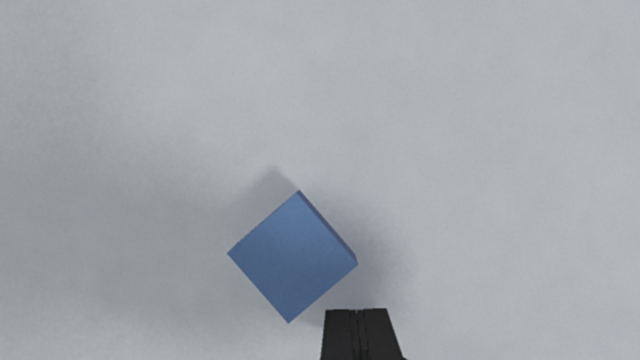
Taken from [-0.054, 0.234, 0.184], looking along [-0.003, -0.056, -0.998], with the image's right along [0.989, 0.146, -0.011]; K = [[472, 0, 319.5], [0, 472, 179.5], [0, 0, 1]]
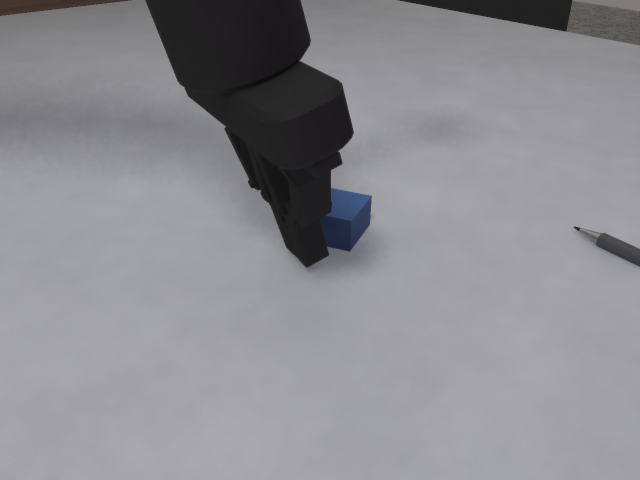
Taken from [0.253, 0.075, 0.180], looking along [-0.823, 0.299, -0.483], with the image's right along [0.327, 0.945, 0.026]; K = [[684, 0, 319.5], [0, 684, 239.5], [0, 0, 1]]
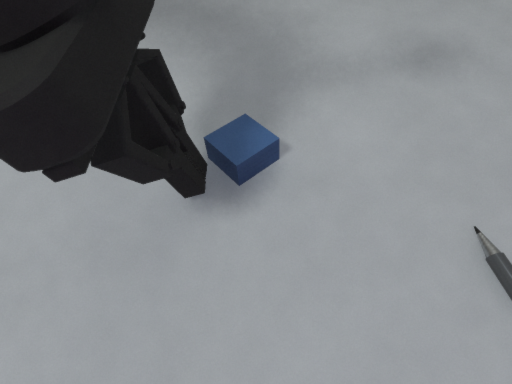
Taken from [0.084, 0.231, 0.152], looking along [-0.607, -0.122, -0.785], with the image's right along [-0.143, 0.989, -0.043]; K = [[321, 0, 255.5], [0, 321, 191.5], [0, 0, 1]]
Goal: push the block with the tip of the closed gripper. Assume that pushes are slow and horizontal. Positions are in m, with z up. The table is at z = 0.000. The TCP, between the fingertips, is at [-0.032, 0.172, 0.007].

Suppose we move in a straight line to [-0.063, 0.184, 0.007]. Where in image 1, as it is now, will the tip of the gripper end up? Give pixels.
[280, 281]

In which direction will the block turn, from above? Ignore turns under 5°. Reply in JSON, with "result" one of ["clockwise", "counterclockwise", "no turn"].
{"result": "clockwise"}

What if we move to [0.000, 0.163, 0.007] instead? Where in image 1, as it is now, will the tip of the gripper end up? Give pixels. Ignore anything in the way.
[436, 357]
